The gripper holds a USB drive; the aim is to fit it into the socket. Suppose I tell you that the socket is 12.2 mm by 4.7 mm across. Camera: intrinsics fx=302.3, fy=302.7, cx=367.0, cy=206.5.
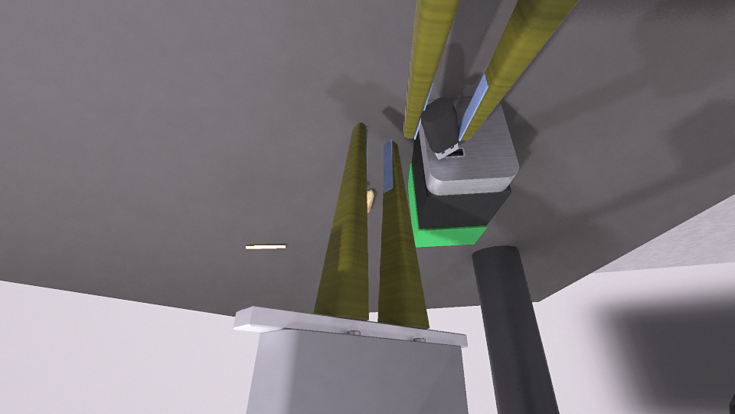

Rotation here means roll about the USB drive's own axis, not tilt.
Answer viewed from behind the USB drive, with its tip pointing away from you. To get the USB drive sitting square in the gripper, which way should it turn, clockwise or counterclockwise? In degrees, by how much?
24° clockwise
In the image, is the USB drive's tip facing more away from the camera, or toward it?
away
